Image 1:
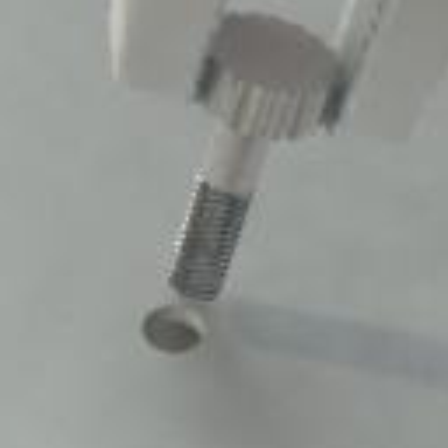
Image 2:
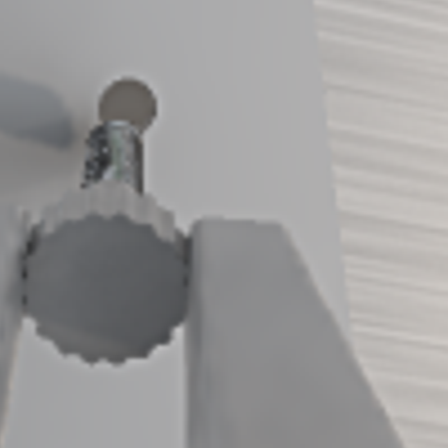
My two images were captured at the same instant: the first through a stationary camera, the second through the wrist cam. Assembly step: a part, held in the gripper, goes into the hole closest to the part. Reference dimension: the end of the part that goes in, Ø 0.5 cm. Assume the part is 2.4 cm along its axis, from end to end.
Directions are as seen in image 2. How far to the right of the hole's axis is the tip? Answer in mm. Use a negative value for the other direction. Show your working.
Tip at (115, 145), hole at (127, 108)
Gap along the axis ≈ 2.3 mm
Pushed straight in, it lands at (109, 140)
Its miss has a component of 18.2 px left
Scale that way ≈ 11.26 px/mm
Offset = 18.2 / 11.26 = 1.6 mm
Final answer: -1.6
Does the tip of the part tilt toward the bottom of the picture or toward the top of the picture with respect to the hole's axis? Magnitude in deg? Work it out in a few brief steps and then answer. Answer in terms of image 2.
Tip at (115, 145)
20 mm back along its center line: (107, 259)
If it were straight, that would be at (178, 199)
The difference has a component of 61.4 px toward the bottom of the picture
At about 13.66 px/mm, that's 61.4 / 13.66 = 4.5 mm
Its rear end leans asin(4.5 / 20) = 13° that way, so its tip points toward the top of the picture
Final answer: 13° up
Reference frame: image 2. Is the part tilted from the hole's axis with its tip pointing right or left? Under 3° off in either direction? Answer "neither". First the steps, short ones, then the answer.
Tip at (115, 145)
20 mm back along its center line: (107, 259)
If it were straight, that would be at (178, 199)
The difference has a component of 67.1 px left
At about 13.43 px/mm, that's 67.1 / 13.43 = 5.0 mm
Its rear end leans asin(5.0 / 20) = 14° that way, so its tip points right
Final answer: Right
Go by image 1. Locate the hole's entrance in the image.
(173, 328)
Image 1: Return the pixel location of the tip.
(191, 286)
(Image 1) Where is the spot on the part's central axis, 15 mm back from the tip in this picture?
(240, 145)
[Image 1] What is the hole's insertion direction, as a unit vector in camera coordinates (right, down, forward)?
[-0.02, 0.69, 0.72]
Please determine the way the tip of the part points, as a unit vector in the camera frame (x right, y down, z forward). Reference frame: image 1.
[-0.26, 0.82, 0.52]
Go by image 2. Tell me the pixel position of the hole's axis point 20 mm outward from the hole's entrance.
(191, 155)
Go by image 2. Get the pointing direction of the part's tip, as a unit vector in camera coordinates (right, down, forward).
[0.07, -0.27, 0.96]
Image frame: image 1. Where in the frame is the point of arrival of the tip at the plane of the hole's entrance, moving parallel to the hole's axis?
(190, 304)
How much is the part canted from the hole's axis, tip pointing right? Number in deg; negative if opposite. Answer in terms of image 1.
-13
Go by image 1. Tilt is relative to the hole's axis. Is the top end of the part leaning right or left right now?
Right
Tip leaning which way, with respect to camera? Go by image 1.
Toward the camera.
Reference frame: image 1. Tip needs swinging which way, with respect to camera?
Away from the camera.
